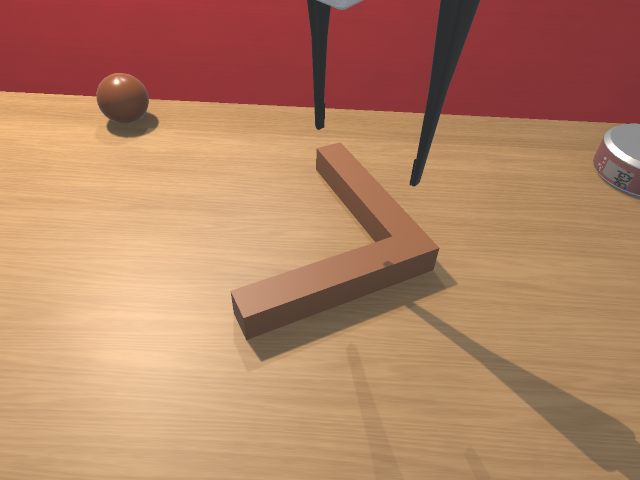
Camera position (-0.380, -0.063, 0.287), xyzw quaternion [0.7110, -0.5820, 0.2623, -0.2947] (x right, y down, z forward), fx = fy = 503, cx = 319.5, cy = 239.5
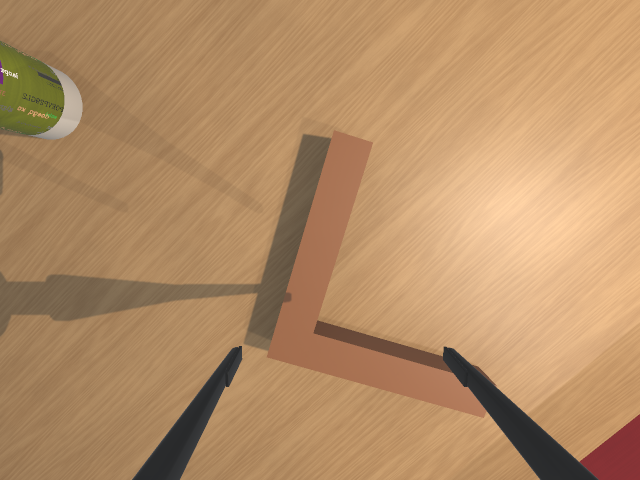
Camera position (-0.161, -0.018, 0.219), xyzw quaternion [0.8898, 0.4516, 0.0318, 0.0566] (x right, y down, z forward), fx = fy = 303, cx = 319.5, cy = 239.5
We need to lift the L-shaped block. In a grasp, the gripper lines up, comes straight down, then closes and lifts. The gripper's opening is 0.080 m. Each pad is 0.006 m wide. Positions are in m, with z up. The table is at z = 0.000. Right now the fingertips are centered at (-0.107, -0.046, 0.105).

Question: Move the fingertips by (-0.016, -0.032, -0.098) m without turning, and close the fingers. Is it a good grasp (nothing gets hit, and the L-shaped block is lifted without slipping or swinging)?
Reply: Yes.
